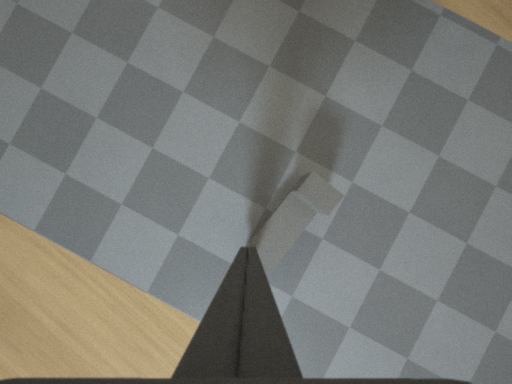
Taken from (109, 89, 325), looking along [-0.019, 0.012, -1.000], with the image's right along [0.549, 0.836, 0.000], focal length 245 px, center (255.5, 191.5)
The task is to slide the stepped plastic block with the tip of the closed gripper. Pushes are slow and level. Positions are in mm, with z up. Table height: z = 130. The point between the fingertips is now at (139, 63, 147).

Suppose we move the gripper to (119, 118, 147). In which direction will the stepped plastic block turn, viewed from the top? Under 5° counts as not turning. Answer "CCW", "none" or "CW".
CW

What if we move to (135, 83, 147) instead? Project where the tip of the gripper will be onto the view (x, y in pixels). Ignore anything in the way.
(269, 232)

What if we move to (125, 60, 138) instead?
(235, 236)
